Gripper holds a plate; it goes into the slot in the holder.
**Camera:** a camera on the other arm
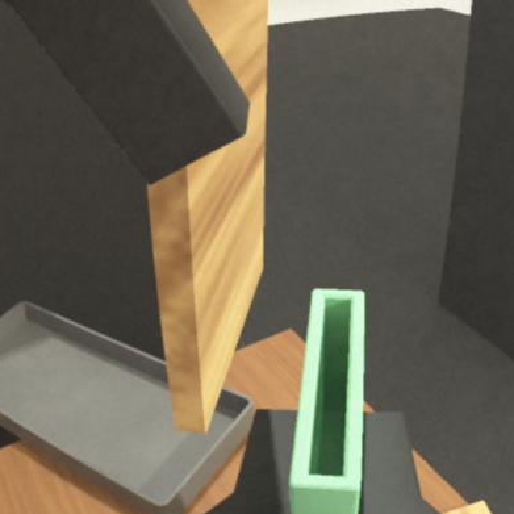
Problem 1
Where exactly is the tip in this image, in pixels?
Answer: (224, 338)
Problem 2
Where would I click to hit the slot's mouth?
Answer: (332, 372)
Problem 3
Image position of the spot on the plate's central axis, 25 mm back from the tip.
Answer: (220, 215)
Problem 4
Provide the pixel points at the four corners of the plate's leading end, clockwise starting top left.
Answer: (239, 267), (262, 270), (205, 435), (175, 430)
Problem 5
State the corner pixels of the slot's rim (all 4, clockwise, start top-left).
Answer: (324, 296), (351, 297), (343, 474), (307, 472)
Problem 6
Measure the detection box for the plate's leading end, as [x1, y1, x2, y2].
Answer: [175, 267, 262, 435]
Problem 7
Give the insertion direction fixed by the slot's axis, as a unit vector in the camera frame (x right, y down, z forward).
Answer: [0.01, 0.77, 0.64]
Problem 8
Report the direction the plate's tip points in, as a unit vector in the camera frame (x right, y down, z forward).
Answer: [-0.05, 0.78, 0.63]
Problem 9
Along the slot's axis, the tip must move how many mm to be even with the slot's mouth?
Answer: 8.1 mm
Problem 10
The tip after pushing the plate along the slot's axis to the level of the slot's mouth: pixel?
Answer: (228, 371)
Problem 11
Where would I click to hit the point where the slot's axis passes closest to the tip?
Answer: (333, 339)
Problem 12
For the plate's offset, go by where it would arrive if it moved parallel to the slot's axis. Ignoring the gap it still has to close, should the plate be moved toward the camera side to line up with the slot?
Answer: Yes
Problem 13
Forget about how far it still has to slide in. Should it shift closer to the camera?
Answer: Yes
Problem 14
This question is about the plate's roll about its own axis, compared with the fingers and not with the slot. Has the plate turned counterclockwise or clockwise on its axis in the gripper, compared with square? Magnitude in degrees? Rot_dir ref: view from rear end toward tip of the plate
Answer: 9.8° clockwise
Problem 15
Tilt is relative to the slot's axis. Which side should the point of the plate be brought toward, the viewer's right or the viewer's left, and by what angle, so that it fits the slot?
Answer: The viewer's right, 3.5°
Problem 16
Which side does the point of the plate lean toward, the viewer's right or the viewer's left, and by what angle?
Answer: The viewer's left, 3.5°
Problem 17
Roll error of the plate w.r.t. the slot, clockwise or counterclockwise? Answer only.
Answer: Clockwise
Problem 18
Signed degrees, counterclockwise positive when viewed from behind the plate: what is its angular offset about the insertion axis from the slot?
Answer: -3.2
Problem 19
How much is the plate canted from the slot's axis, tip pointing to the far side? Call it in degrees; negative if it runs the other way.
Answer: -0.7
